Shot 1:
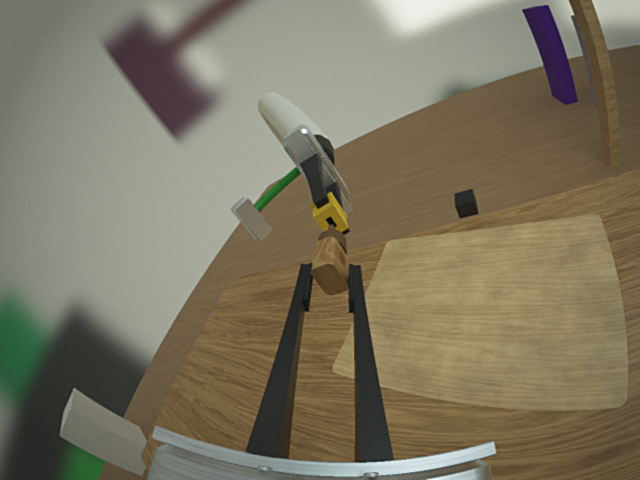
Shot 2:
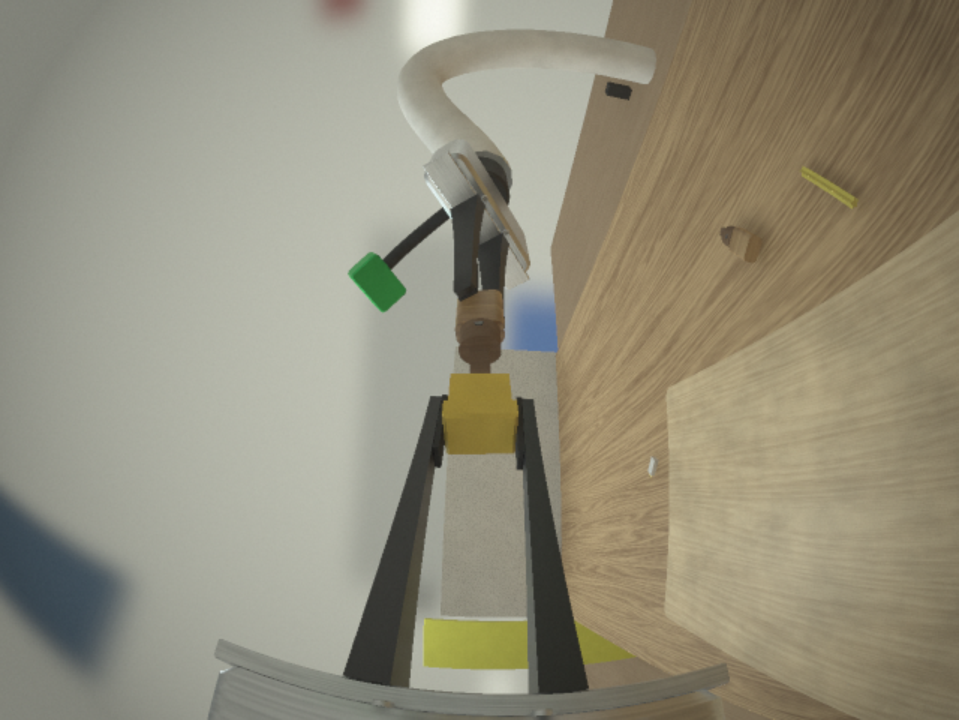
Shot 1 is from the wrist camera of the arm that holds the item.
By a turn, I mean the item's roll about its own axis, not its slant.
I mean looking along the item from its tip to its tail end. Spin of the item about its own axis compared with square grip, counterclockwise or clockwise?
Clockwise
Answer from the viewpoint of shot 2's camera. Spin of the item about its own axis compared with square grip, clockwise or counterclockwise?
Clockwise
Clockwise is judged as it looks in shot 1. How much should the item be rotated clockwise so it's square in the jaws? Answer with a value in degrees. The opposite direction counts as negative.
27.4
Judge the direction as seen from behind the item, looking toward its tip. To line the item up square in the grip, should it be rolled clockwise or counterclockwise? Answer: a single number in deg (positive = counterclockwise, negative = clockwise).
-27.4
